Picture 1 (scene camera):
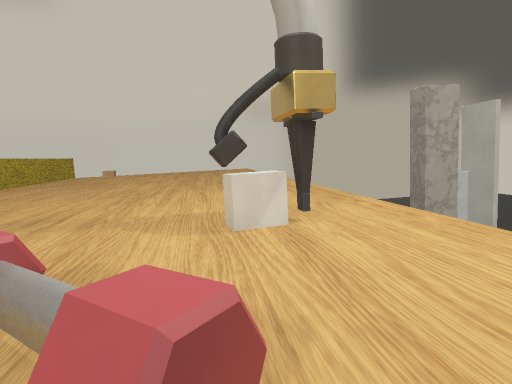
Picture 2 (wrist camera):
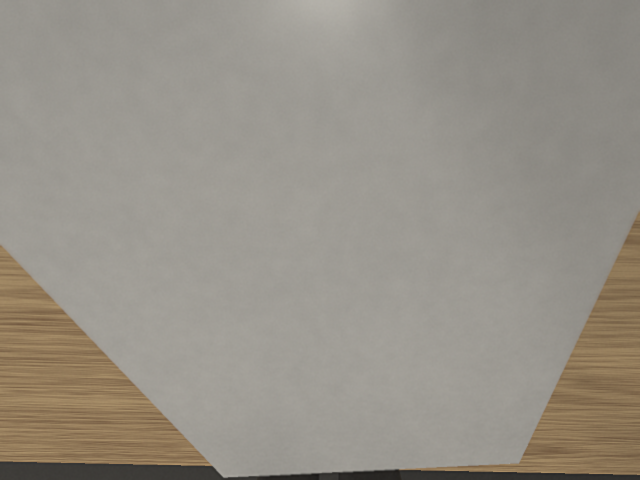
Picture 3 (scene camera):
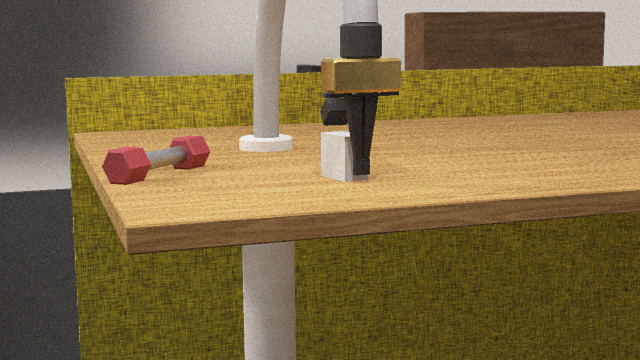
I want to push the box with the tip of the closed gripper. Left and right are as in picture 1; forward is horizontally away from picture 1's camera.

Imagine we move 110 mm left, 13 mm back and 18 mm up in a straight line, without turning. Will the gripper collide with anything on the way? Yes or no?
Yes
